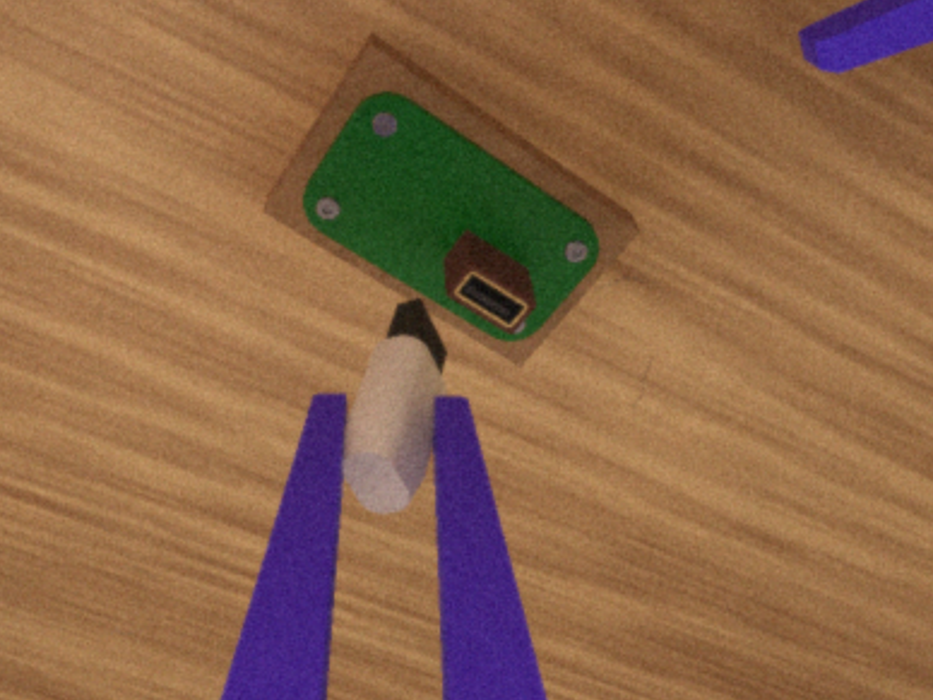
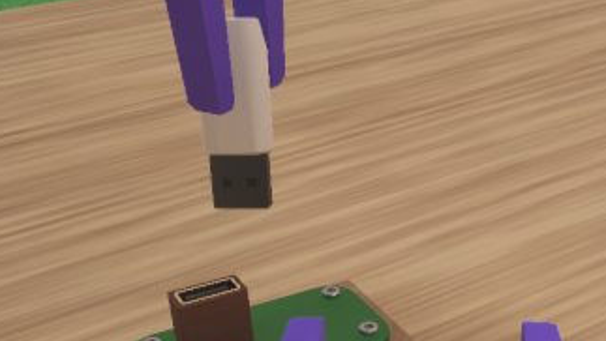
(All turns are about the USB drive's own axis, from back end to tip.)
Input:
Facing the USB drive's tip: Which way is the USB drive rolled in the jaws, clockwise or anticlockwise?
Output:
clockwise
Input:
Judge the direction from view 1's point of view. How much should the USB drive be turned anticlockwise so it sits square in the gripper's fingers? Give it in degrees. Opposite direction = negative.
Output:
-26
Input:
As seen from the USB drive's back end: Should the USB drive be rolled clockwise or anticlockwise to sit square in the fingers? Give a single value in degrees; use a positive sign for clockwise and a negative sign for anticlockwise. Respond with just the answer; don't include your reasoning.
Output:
+26
